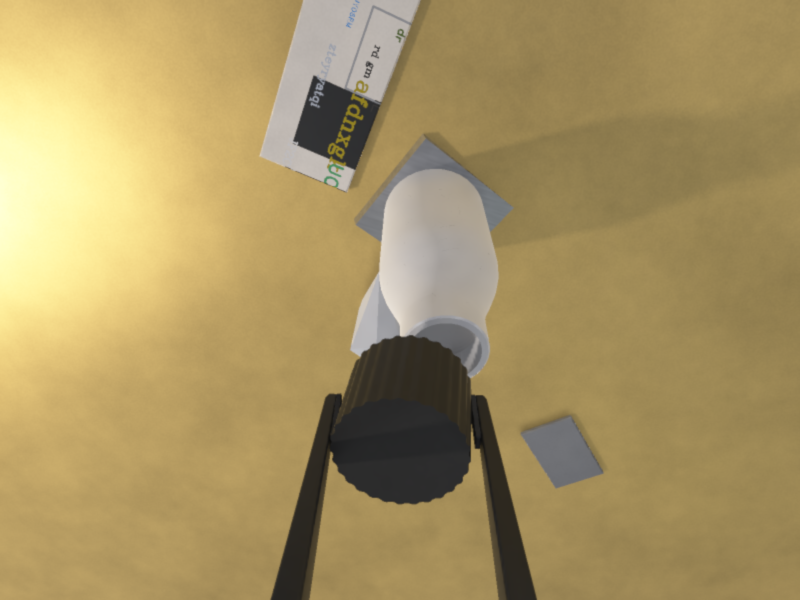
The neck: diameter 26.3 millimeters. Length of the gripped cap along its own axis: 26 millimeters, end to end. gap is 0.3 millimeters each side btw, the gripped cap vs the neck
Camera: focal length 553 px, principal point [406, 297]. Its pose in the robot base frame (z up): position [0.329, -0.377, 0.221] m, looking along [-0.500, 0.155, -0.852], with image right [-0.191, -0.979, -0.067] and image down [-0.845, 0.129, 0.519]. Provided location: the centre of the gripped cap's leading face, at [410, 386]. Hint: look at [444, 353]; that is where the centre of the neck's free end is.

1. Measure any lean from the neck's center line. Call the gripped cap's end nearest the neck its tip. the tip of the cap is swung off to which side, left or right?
right

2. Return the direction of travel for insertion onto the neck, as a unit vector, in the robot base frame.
[0.06, 0.05, -1.00]

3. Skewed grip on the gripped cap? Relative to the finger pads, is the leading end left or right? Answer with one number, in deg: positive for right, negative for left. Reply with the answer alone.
6

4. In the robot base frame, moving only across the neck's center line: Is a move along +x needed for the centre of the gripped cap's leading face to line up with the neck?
No

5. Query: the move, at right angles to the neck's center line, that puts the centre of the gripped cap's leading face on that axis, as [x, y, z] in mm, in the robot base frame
[-1.5, -9.8, -0.6]

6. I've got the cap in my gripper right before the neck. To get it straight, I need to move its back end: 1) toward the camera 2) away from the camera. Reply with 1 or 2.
2

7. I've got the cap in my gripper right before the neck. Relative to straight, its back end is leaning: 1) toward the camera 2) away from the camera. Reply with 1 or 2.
1

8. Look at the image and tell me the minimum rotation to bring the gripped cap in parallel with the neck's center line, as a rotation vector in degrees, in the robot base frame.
[4, -7, 0]

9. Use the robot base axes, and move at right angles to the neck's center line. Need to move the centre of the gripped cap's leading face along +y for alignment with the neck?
No
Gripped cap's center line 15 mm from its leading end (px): [404, 423]
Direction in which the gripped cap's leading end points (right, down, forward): [0.11, -0.47, 0.88]
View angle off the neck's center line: 40°
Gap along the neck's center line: 13.6 mm
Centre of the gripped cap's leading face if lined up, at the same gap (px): [447, 385]
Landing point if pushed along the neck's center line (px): [410, 353]
